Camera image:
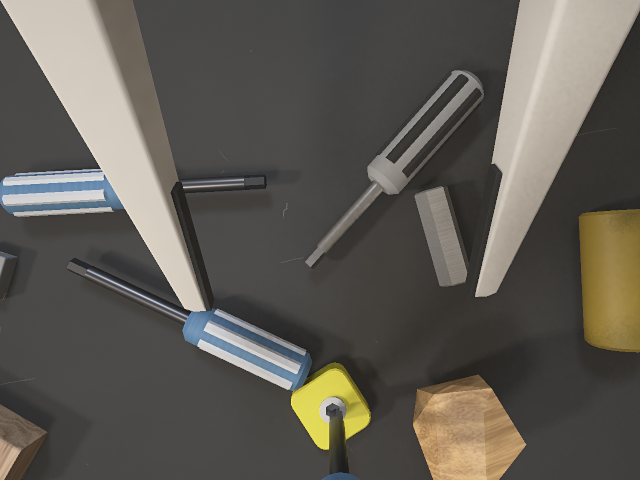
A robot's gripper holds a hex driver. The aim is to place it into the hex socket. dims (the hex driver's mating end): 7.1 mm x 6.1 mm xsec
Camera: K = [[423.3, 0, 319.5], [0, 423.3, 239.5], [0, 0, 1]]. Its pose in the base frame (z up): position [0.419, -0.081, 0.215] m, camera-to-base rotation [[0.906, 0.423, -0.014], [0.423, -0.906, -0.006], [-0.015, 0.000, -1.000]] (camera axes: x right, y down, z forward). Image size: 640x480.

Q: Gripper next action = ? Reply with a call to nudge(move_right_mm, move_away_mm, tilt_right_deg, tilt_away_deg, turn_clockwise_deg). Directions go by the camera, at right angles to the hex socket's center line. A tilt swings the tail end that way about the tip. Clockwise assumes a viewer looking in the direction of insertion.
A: nudge(-1.5, -2.1, 0, 0, 1)

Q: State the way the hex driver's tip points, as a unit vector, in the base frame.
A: [0.00, 0.00, -1.00]

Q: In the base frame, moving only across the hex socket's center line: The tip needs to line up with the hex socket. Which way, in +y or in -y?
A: +y

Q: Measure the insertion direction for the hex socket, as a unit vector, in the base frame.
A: [0.00, 0.00, -1.00]

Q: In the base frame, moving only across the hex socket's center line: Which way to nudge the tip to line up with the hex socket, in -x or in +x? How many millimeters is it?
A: -x, 2.3 mm

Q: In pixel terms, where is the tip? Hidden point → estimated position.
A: (336, 415)

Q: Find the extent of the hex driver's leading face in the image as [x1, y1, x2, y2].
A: [330, 409, 341, 421]

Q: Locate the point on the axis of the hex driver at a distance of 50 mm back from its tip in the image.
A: (339, 473)

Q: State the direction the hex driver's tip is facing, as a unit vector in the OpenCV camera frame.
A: [0.02, 0.00, 1.00]

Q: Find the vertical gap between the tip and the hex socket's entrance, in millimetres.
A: 0.2 mm

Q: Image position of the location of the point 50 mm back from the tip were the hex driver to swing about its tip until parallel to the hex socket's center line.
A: (339, 473)

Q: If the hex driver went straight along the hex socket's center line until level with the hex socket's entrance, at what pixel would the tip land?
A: (336, 415)
